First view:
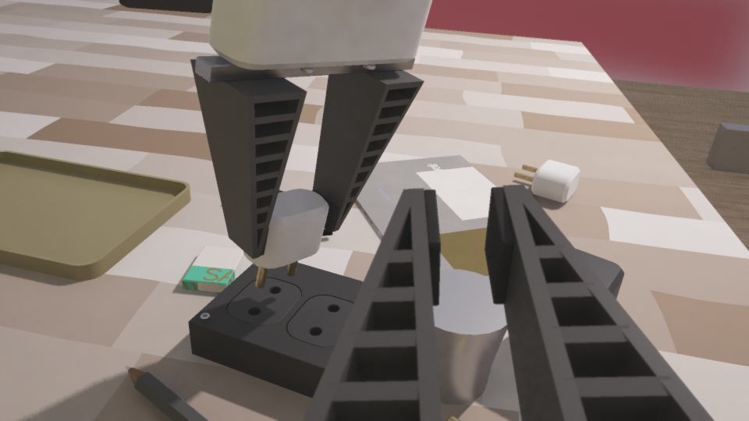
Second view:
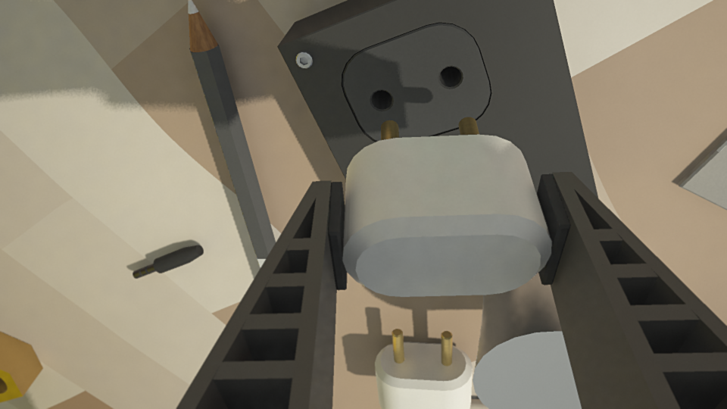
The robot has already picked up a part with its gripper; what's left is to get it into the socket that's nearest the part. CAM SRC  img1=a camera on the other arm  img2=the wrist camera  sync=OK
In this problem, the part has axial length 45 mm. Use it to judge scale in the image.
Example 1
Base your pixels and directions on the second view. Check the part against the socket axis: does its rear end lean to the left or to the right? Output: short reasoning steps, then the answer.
Tip at x=428, y=124
30 mm back along its center line: x=439, y=211
If it were straight, that would be at x=423, y=195
The difference has a component of 18.3 px to the right
At about 4.94 px/mm, that's 18.3 / 4.94 = 3.7 mm
Its rear end leans asin(3.7 / 30) = 7° that way, so its tip points to the left
=> right
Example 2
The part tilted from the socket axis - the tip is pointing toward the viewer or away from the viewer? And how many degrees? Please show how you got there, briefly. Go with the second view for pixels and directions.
Tip at x=428, y=124
30 mm back along its center line: x=439, y=211
If it were straight, that would be at x=423, y=195
The difference has a component of 16.6 px away from the viewer
At about 3.95 px/mm, that's 16.6 / 3.95 = 4.2 mm
Its rear end leans asin(4.2 / 30) = 8° that way, so its tip points toward the viewer
=> 8° toward
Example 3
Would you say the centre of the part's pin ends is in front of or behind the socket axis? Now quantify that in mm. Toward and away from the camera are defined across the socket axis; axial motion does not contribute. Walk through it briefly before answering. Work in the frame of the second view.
The second view: tip at x=428, y=124, socket at x=415, y=89
The first view: tip at x=275, y=280, socket at x=265, y=300
Let g be the gap along the axis, d the offset away from the second view's camera, and s the offset to the right in the second view
s ≈ 4.1 mm
In the second view it looks 8.1 mm out along the axis: 0.42 g + 0.91 d - 0.03 s = 8.1
In the first view it looks 9.2 mm out along the axis: 0.8 g - 0.51 d + 0.33 s = 9.2
Solving: g = 12.0 mm, d = 3.5 mm
=> 3.5 mm behind
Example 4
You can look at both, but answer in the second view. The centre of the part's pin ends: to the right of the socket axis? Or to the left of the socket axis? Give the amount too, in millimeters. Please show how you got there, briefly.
Tip at x=428, y=124, socket at x=415, y=89
Gap along the axis ≈ 12.2 mm
Pushed straight in, it lands at x=429, y=102
Its miss has a component of 15.6 px to the right
Scale that way ≈ 3.83 px/mm
Offset = 15.6 / 3.83 = 4.1 mm
=> 4.1 mm right
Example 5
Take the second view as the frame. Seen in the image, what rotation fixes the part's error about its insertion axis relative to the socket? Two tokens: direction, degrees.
anticlockwise 21
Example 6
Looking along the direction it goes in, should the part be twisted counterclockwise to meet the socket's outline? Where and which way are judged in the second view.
Yes.
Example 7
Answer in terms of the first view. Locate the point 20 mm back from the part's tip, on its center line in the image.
x=282, y=246
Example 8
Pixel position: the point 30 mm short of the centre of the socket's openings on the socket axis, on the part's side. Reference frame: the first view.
x=263, y=249
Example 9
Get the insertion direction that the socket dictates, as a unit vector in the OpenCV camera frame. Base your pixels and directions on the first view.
[-0.06, 0.88, 0.48]
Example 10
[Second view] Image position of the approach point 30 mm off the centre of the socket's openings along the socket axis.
x=408, y=147
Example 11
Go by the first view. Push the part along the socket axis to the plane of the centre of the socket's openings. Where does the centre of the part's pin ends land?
x=276, y=300
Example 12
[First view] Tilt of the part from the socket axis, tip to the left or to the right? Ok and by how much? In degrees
10° left
